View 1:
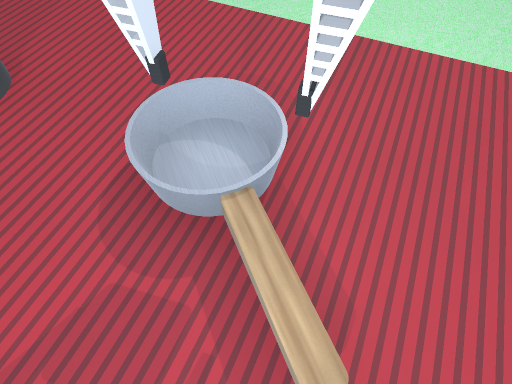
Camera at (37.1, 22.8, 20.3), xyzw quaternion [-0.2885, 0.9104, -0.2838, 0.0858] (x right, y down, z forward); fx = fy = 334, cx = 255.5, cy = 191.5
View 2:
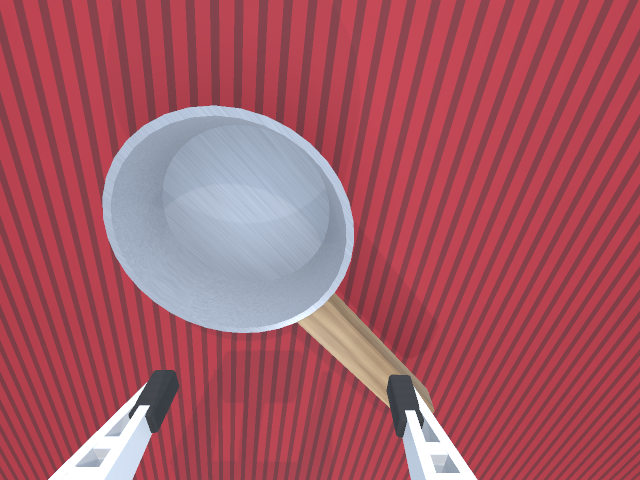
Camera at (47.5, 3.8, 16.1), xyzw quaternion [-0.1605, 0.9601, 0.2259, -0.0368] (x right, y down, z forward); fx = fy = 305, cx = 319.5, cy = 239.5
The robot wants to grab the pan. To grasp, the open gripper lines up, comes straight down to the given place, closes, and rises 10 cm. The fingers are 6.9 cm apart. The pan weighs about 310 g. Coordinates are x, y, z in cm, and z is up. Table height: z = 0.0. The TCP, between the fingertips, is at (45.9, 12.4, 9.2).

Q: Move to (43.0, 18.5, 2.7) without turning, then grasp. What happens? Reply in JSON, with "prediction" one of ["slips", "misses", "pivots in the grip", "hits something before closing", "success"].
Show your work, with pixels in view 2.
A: Open fingertips: (255, 363) and (367, 365)
Their height above the table: 2.7 cm
Way in: a finger hits the pan at (369, 378).
Answer: {"prediction": "hits something before closing"}

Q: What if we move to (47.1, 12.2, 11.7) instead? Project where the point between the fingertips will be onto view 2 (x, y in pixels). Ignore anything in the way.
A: (227, 453)
